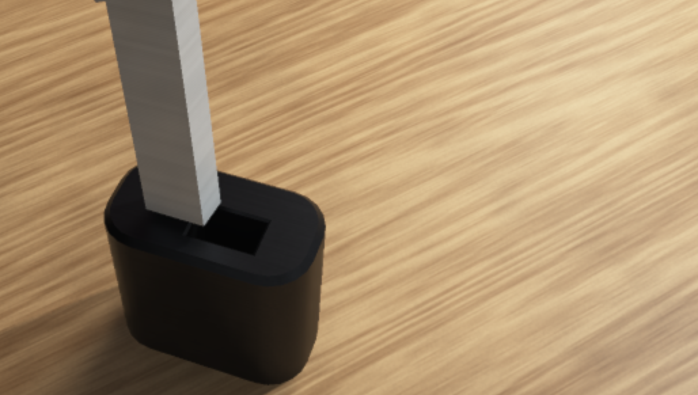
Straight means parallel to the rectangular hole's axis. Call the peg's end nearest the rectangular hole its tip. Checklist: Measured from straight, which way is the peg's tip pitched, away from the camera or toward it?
The tip is pitched 8° toward the camera.
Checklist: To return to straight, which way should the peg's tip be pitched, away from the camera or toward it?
The tip should be pitched 8° away from the camera.
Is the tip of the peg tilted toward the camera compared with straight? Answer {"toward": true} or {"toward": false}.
{"toward": true}
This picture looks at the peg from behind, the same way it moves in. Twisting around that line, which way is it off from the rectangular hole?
Clockwise.
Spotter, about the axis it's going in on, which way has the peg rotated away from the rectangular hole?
Clockwise
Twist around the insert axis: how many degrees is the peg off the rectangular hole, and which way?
5°, clockwise
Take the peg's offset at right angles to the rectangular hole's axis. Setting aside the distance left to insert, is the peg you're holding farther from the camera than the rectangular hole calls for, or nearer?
Farther
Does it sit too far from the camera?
Yes.
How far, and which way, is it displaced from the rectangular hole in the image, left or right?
9.3 mm left
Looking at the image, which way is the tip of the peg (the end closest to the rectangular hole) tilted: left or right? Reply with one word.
right
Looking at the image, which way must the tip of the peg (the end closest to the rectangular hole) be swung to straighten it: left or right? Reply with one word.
left
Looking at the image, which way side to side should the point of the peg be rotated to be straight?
Left
